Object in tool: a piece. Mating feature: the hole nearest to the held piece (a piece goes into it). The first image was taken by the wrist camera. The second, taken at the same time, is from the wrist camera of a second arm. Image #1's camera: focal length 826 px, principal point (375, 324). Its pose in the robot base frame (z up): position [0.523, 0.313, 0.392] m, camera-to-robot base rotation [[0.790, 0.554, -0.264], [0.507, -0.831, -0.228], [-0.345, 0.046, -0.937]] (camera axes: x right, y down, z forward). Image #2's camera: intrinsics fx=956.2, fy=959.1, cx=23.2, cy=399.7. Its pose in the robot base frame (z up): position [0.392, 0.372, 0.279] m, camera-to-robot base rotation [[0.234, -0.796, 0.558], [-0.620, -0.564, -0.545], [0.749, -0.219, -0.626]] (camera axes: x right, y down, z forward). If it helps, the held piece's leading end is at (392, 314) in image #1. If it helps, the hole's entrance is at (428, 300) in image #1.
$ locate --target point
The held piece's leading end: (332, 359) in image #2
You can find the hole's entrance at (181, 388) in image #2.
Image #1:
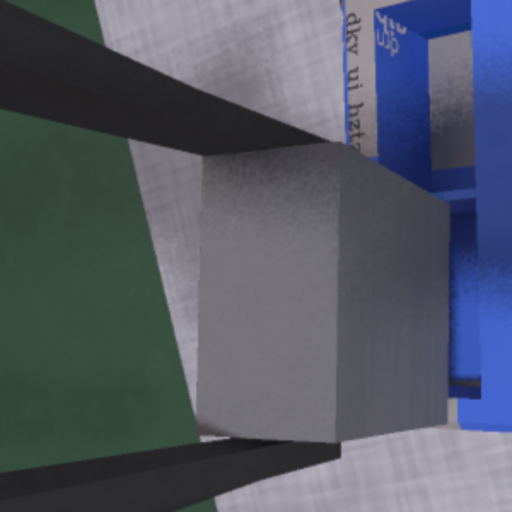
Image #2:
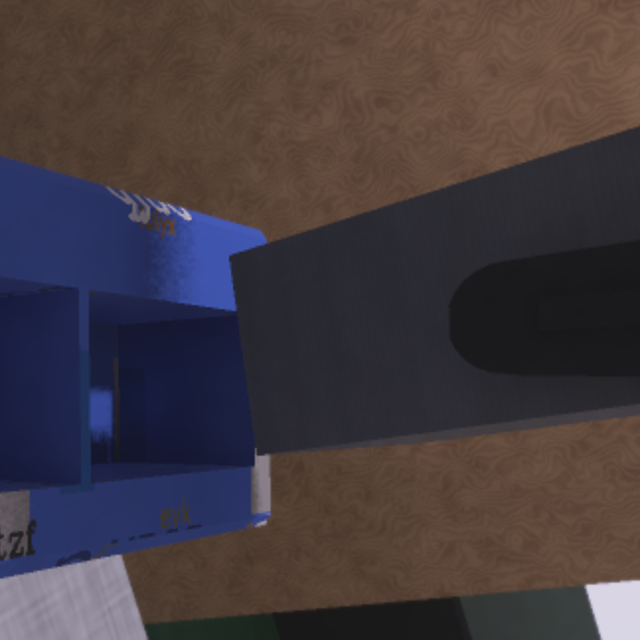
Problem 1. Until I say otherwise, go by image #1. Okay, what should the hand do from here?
Tilt the piece's back end 5° toward the bottom of the picture and 8° away from the viewer, pivoting on its leading end. Shift the piece 3 mm toward the top of the picture and 3 mm away from the viewer. Then push it straight in.
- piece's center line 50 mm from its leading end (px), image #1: (266, 292)
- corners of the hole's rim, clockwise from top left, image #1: (379, 207), (476, 197), (481, 399), (384, 395)
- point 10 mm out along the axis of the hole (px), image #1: (407, 300)
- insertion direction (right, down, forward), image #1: [0.53, -0.03, 0.85]
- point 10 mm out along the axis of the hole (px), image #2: (241, 386)
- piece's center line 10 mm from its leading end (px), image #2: (403, 345)
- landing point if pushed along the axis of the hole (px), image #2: (191, 366)
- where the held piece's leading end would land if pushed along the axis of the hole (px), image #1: (441, 312)

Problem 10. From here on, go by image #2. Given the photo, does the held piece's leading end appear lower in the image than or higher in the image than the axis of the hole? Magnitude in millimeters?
higher, 3 mm

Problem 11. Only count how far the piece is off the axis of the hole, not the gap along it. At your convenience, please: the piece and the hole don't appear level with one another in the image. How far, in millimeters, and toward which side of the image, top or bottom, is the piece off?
Toward the top, 3 mm
